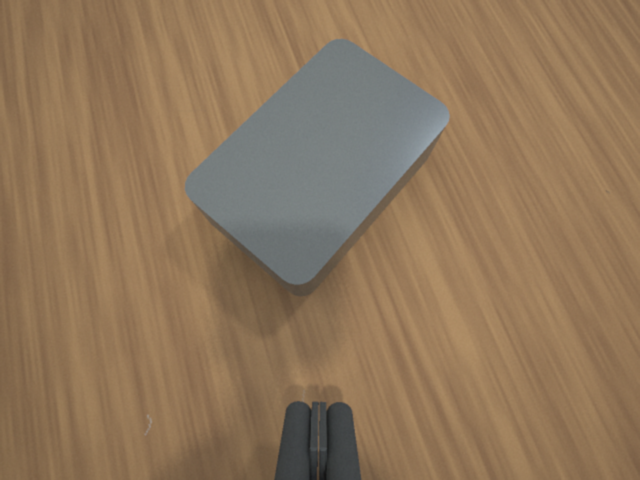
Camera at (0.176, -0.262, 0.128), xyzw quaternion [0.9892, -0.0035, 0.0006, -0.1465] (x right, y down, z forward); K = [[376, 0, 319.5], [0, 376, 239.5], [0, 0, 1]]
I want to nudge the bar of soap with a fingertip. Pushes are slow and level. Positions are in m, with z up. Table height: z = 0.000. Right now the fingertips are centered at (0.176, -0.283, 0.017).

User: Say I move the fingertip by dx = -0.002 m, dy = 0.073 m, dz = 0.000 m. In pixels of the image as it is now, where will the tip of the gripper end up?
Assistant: (310, 183)

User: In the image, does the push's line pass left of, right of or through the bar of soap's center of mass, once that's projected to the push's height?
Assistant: Left of it

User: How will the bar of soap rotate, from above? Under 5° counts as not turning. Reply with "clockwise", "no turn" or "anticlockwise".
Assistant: clockwise

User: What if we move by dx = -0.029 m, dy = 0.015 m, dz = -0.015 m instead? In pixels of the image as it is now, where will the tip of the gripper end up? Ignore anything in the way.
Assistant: (225, 374)
